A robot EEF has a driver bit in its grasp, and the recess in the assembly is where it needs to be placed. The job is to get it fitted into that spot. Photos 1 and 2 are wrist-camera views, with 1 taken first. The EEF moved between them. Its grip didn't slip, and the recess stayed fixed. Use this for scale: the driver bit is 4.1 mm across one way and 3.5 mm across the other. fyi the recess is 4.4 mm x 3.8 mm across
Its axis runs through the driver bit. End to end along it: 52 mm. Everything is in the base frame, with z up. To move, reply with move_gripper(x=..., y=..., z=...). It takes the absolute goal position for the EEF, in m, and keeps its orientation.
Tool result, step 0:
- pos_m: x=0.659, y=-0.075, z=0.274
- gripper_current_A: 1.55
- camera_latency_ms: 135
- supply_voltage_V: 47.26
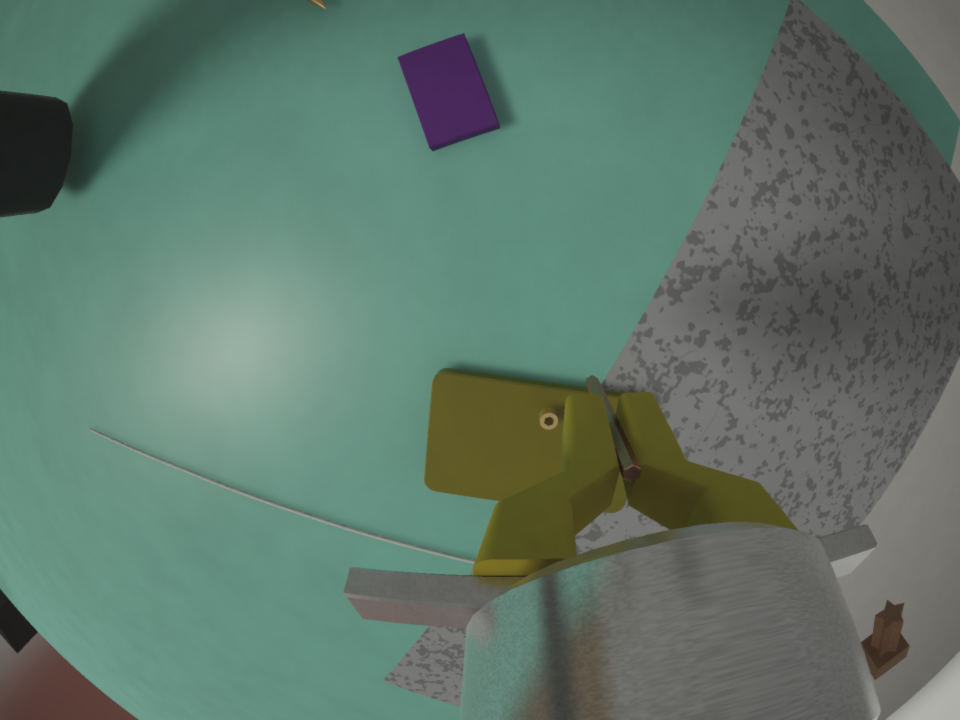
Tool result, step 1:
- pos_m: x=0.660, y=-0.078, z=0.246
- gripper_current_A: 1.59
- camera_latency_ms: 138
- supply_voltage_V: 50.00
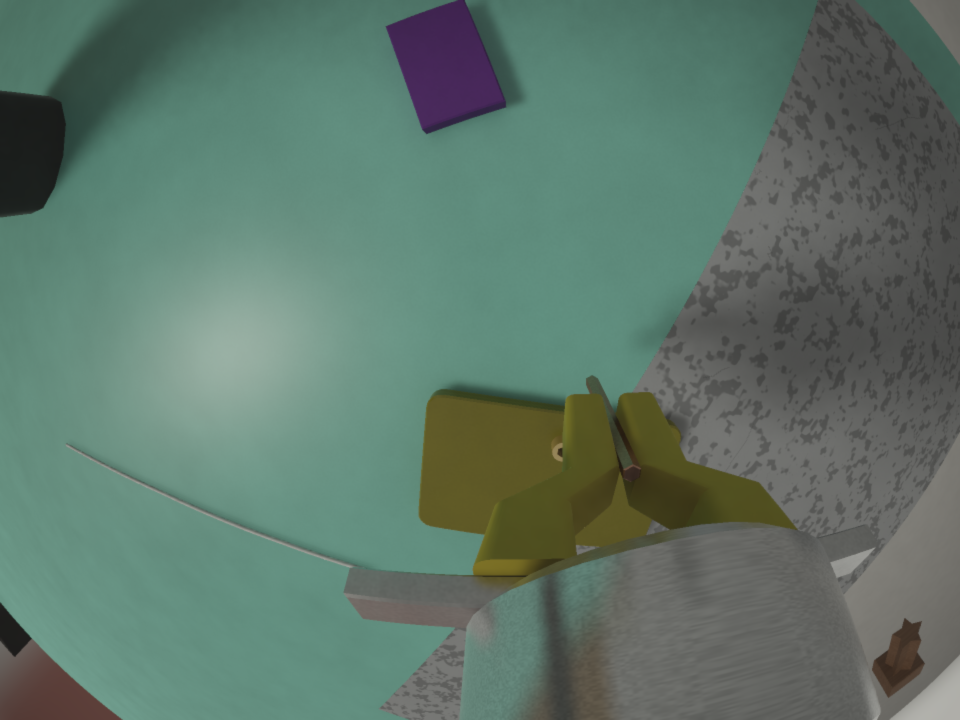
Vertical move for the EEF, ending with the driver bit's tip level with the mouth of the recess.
move_gripper(x=0.660, y=-0.078, z=0.235)
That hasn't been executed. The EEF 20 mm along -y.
move_gripper(x=0.660, y=-0.098, z=0.246)
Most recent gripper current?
1.59 A
